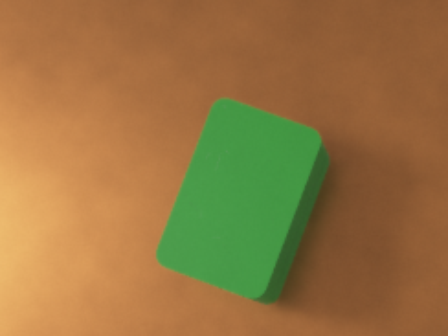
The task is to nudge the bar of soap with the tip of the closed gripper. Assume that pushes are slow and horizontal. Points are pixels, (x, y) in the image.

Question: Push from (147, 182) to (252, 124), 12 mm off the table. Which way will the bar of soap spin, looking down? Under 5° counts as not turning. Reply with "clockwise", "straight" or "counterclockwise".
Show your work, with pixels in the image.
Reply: In the image, it goes mostly right.
The center of mass is at (246, 205).
The push's line passes above the center of mass.
Pushing right, above the center of mass, turns it clockwise.
Answer: clockwise
